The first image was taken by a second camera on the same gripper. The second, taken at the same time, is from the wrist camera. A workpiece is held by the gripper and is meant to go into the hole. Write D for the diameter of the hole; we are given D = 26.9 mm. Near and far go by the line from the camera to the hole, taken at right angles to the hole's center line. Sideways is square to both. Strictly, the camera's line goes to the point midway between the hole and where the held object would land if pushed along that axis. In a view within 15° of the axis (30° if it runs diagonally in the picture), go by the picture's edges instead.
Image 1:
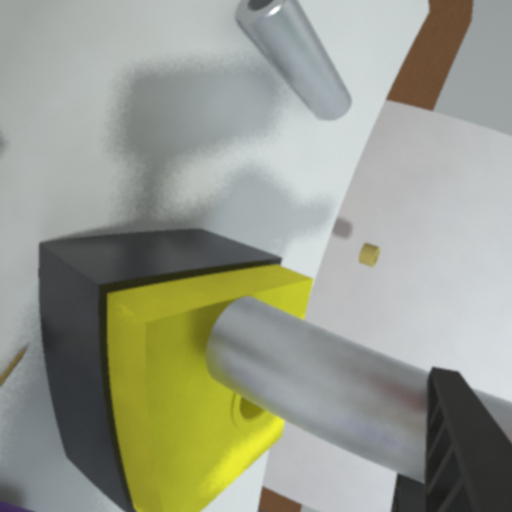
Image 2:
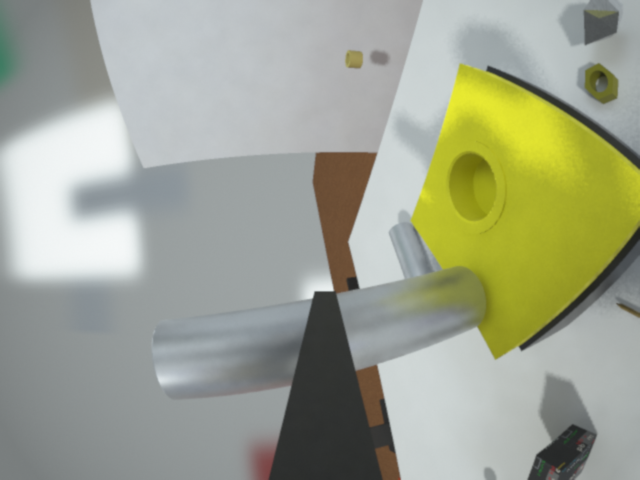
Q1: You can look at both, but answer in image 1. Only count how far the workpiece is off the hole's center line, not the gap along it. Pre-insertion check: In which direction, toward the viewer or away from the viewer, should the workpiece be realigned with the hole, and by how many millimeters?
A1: Away from the viewer, 42.2 mm
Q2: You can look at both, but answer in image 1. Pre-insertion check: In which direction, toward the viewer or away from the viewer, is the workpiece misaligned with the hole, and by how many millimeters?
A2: Toward the viewer, 42.2 mm
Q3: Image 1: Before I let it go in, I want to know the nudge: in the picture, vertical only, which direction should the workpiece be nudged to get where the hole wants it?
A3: Down
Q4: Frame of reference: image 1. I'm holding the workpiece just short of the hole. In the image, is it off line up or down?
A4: up
